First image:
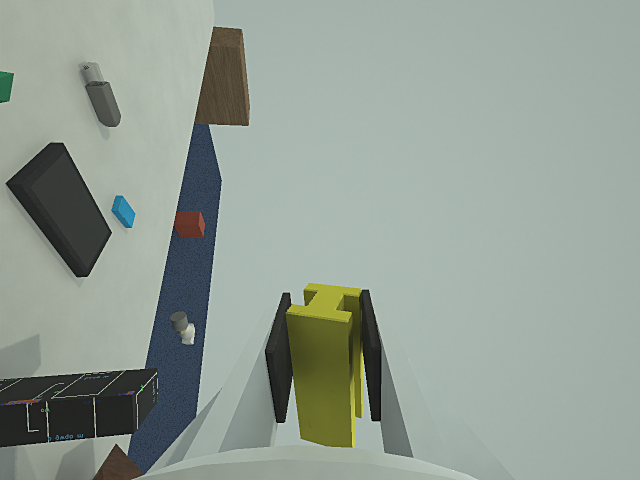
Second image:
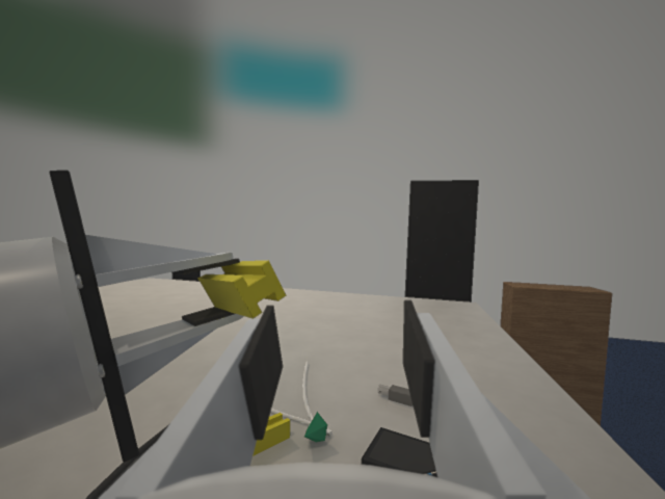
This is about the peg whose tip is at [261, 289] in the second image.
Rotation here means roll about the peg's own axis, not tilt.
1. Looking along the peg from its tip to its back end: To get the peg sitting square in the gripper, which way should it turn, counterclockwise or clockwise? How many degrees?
17 deg clockwise
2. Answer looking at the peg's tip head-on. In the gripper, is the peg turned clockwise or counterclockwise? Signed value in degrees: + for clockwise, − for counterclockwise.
-17
